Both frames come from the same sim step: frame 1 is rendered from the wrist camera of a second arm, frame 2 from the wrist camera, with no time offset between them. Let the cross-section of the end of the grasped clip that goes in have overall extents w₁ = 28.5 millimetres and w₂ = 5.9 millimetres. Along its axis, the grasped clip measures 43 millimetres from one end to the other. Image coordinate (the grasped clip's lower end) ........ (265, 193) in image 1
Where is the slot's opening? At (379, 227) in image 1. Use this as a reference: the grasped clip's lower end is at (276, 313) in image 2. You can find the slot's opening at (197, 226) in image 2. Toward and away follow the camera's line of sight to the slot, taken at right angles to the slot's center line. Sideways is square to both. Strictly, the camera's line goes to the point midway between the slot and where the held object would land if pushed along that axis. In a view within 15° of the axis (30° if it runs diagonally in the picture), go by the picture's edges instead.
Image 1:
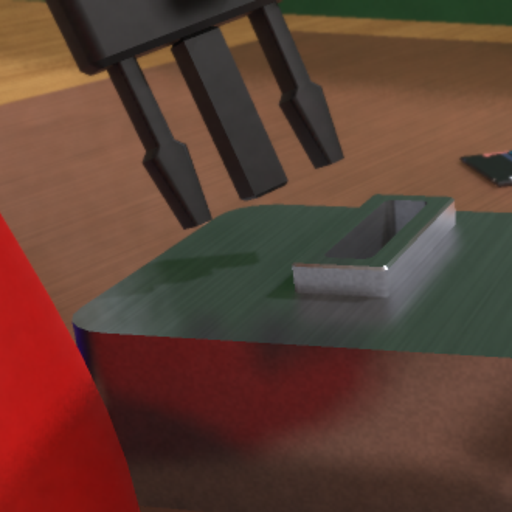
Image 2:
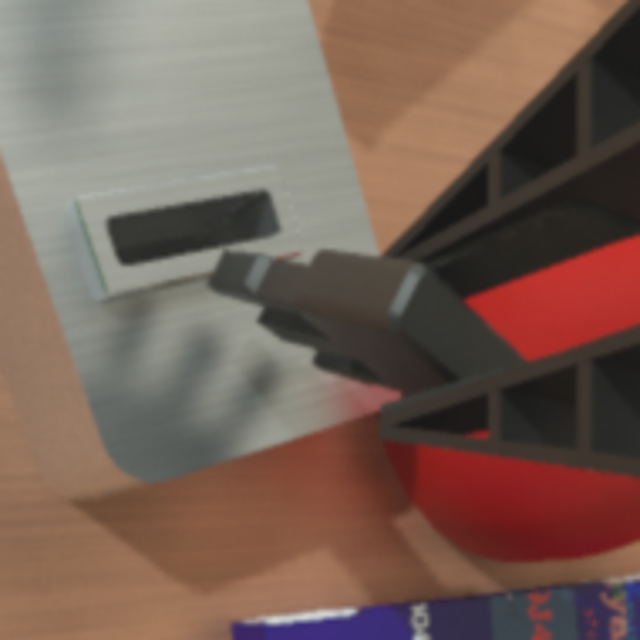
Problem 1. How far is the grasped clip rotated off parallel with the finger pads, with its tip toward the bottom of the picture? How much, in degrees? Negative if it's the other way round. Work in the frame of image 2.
-21
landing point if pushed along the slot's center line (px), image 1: (270, 232)

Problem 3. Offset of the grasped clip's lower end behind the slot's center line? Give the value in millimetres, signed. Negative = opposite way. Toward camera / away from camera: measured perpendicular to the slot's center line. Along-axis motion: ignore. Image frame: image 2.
1

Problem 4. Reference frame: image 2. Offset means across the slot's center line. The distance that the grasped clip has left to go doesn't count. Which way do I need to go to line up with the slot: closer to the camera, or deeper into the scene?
Closer to the camera.
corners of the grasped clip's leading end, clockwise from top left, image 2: (224, 248), (339, 338), (322, 371), (205, 286)
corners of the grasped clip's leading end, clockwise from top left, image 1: (182, 230), (329, 162), (345, 157), (196, 226)
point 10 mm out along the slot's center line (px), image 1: (373, 160)
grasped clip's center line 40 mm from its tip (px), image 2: (464, 356)
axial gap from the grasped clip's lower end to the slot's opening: 6 mm
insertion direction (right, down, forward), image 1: [0.03, 0.89, 0.46]
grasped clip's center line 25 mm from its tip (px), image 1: (188, 25)

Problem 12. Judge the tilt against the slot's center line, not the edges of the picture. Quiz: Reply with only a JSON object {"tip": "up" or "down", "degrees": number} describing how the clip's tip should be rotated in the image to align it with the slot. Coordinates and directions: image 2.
{"tip": "down", "degrees": 20}

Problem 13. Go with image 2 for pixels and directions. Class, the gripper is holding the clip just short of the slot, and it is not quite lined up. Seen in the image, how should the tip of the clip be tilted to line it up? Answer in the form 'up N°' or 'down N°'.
down 20°

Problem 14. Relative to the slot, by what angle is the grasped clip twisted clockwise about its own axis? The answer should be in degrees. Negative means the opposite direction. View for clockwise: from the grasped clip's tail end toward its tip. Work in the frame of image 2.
41
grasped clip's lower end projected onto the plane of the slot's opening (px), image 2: (255, 322)
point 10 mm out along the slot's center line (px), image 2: (231, 204)

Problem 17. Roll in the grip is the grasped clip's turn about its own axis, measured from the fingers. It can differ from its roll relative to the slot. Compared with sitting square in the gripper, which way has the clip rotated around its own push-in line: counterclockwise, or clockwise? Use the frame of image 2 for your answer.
It has rotated clockwise, by 18 degrees.

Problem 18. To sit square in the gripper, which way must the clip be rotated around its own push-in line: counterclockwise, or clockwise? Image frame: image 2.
It must be rotated counterclockwise, by 18 degrees.

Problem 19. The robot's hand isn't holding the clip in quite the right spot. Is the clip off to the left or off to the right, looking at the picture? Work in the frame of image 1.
It's off to the left.

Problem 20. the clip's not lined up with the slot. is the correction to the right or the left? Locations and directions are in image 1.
to the right
